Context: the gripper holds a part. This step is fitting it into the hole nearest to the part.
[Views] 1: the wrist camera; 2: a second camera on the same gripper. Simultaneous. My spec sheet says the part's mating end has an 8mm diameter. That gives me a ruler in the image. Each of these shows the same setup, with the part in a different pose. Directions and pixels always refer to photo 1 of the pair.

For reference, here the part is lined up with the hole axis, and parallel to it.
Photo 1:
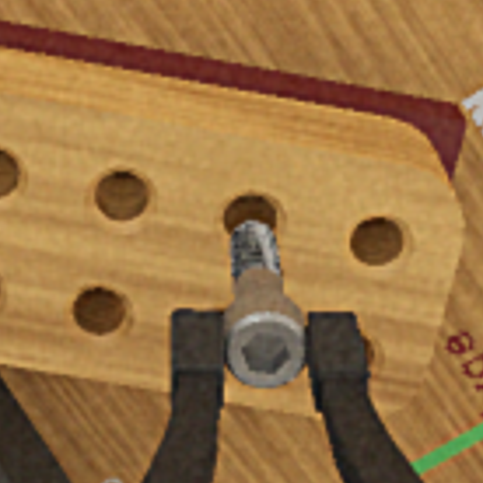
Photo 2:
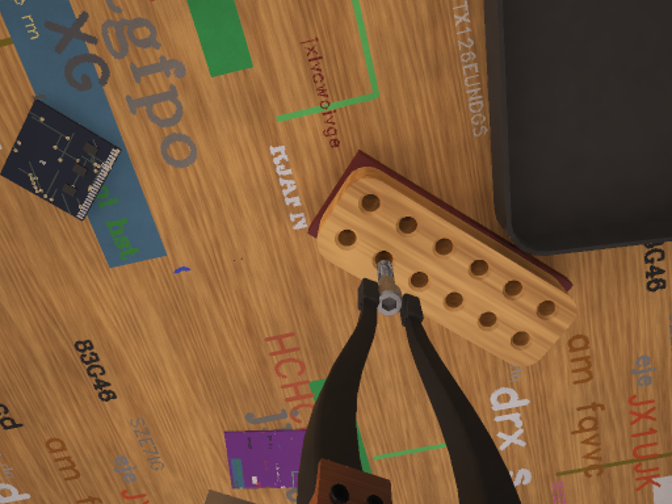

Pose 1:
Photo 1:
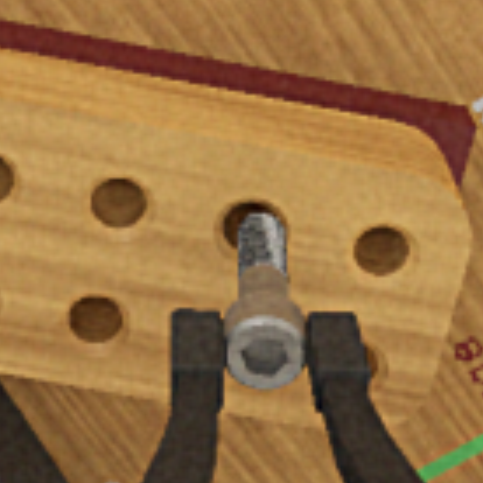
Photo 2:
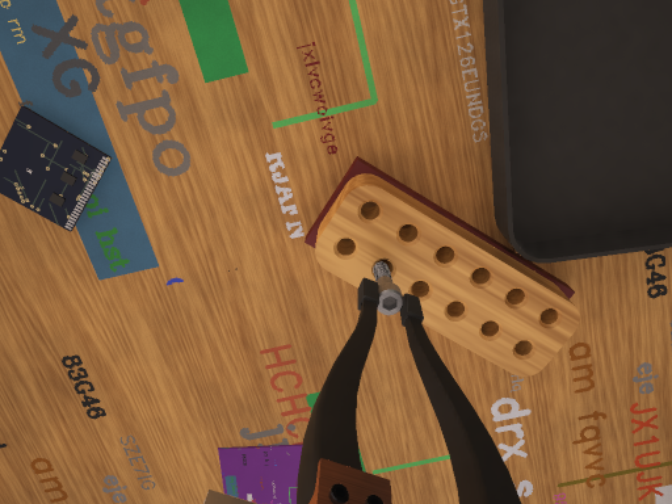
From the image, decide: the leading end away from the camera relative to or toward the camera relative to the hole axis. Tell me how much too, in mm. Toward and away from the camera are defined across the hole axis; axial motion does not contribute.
0 mm
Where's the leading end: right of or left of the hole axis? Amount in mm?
Right, 2 mm
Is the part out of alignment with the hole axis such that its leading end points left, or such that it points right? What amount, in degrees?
Right, 2 deg

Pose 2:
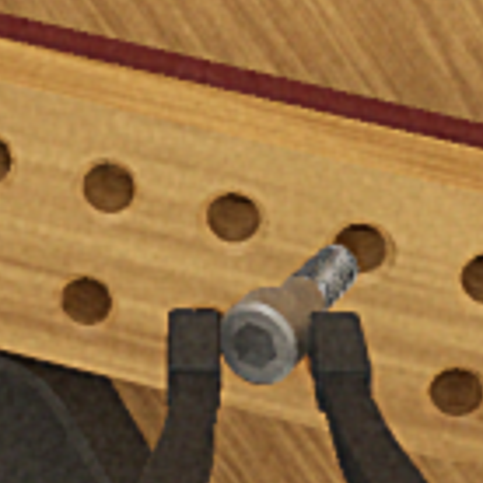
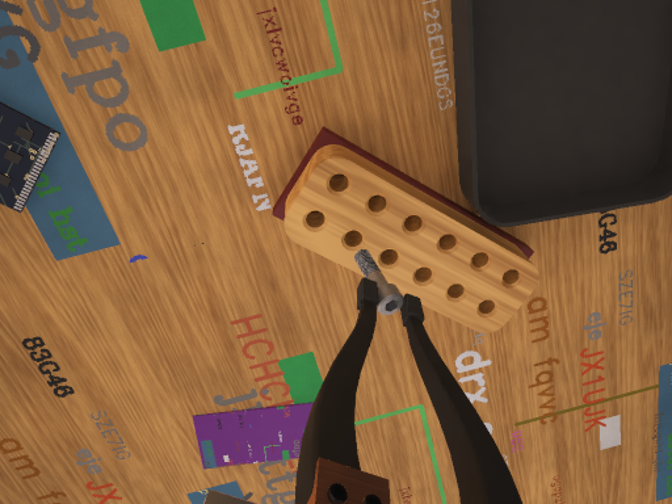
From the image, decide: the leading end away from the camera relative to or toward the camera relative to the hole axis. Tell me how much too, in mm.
Toward, 2 mm
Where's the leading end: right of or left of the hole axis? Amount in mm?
Left, 4 mm
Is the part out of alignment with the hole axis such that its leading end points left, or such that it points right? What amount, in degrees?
Right, 18 deg

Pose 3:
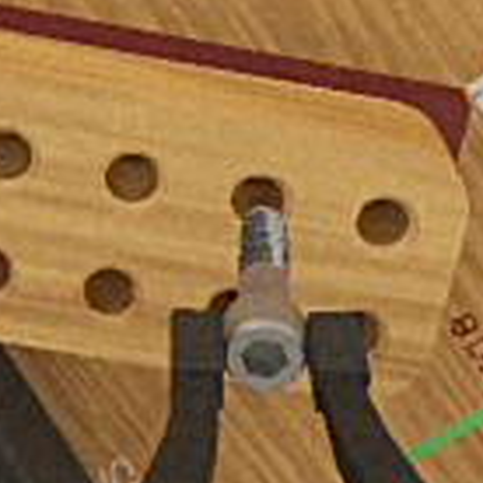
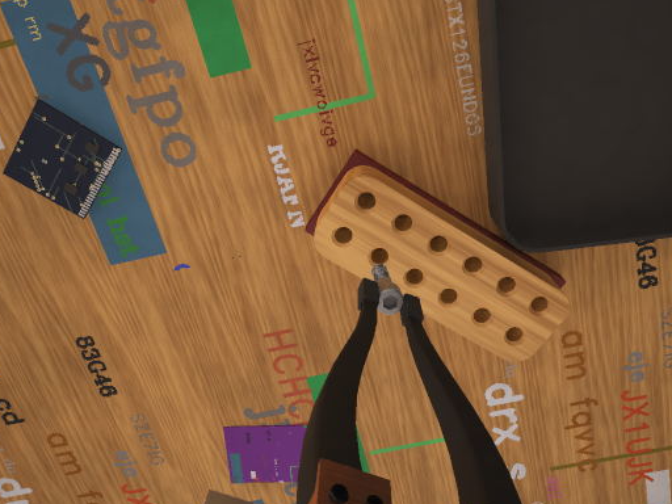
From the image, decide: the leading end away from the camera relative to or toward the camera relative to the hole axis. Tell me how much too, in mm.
Toward, 2 mm
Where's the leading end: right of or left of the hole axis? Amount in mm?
0 mm
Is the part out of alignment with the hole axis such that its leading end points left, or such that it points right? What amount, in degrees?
Right, 4 deg
